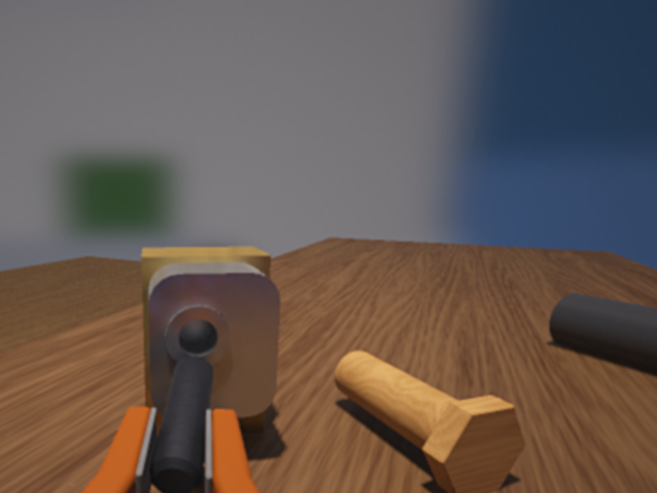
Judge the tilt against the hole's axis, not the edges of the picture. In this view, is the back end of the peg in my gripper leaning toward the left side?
Yes

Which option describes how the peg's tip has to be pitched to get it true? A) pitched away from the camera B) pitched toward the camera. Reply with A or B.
A

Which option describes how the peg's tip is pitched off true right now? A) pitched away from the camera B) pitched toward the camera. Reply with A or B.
B

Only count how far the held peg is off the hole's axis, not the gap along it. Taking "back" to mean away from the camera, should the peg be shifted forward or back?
forward

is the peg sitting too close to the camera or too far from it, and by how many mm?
too far from the camera, 10.3 mm

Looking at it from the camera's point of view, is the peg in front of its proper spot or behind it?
behind

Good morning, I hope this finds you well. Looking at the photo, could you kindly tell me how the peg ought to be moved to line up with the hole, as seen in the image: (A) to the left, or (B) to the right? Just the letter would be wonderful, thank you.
B

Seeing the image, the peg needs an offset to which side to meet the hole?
The right

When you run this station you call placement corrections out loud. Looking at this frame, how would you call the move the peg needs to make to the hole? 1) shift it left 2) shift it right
2
